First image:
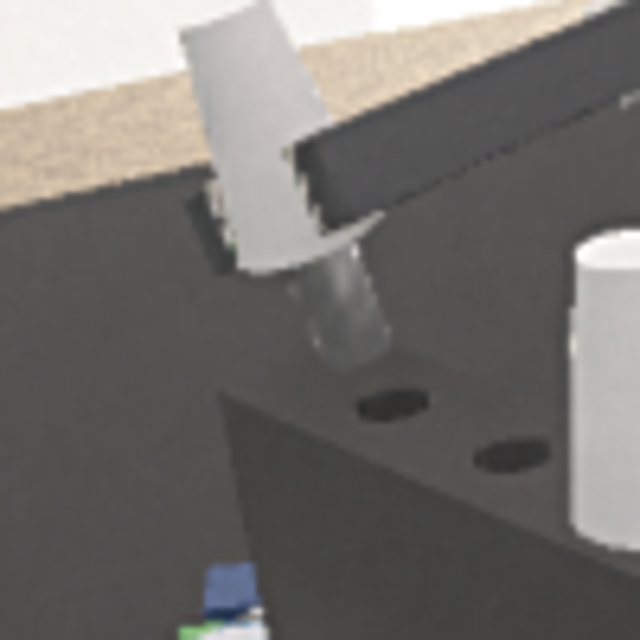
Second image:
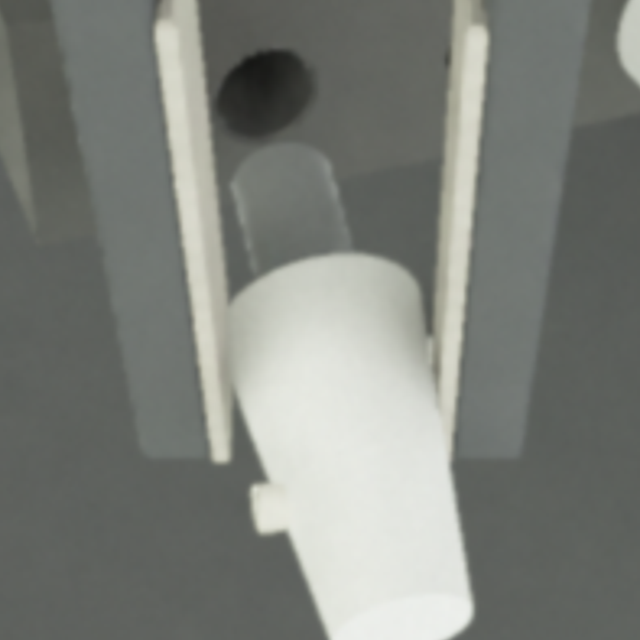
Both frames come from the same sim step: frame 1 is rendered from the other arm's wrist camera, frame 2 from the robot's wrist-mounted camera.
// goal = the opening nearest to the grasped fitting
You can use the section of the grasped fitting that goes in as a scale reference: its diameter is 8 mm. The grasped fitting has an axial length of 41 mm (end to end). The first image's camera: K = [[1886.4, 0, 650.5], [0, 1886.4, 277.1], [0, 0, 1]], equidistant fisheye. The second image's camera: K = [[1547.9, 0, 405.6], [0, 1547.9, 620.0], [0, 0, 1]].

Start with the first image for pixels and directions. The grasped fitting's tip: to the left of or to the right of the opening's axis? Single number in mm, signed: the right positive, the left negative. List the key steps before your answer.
Leading end at (358, 353), opening at (391, 403)
Gap along the axis ≈ 6.6 mm
Pushed straight in, it lands at (367, 408)
Its miss has a component of 24.6 px to the left
Scale that way ≈ 9.04 px/mm
Offset = 24.6 / 9.04 = 2.7 mm
So: -2.7
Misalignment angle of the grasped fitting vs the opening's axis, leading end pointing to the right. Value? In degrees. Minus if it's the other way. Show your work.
Leading end at (358, 353)
30 mm back along its center line: (257, 102)
If it were straight, that would be at (319, 87)
The difference has a component of 63.8 px to the left
At about 9.6 px/mm, that's 63.8 / 9.6 = 6.6 mm
Its back end leans asin(6.6 / 30) = 13° that way, so its leading end points to the right
So: 13
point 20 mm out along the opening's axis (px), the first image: (366, 233)
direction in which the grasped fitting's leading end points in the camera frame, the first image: [0.30, 0.88, 0.36]
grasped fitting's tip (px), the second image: (280, 175)
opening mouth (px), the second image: (266, 97)
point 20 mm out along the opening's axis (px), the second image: (360, 259)
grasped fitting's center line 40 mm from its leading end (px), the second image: (400, 619)
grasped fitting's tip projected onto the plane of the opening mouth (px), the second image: (251, 125)
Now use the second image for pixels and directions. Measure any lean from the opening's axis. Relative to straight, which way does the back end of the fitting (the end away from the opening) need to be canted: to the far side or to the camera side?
Camera side
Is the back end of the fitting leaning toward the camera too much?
No
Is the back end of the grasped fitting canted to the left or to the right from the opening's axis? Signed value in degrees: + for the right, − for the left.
-12
